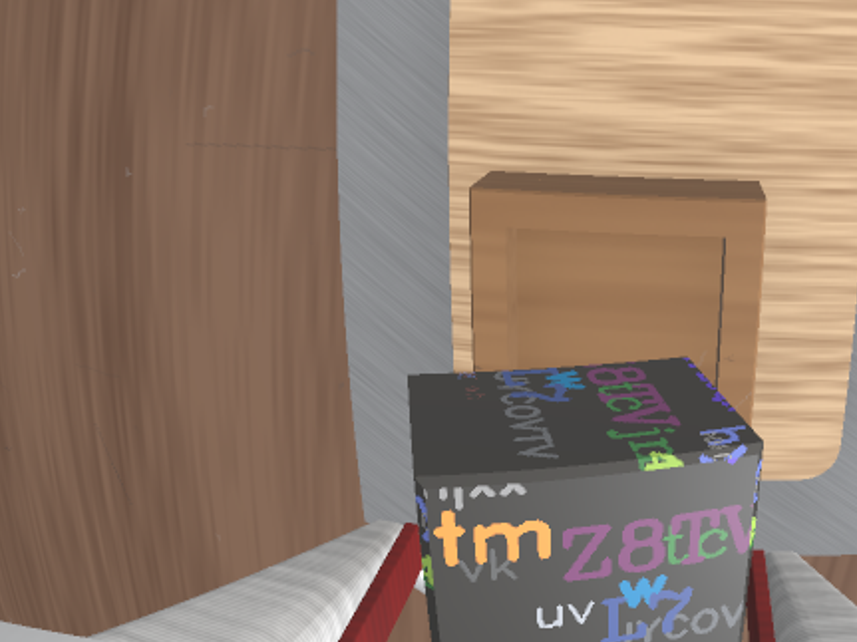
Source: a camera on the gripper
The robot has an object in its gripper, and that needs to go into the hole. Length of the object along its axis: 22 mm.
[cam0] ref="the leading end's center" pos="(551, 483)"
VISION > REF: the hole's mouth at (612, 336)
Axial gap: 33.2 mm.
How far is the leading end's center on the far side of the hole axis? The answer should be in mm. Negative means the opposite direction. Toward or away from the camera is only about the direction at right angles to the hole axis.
6
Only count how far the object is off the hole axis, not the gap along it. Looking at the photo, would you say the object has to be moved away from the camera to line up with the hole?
No
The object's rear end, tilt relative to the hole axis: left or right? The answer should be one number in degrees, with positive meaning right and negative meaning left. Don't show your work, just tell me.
19
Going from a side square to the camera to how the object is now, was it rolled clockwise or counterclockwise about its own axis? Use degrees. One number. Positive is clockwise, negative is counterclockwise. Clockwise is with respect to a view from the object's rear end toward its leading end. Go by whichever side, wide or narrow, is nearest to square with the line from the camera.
16
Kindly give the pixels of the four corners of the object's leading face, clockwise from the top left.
(415, 377), (678, 360), (667, 564), (433, 590)
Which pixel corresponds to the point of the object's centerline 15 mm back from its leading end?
(580, 560)
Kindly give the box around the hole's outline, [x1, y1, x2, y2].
[506, 227, 726, 433]
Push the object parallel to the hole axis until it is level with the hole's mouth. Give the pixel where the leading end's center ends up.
(585, 368)
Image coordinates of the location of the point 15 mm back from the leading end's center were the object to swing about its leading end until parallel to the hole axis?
(527, 560)
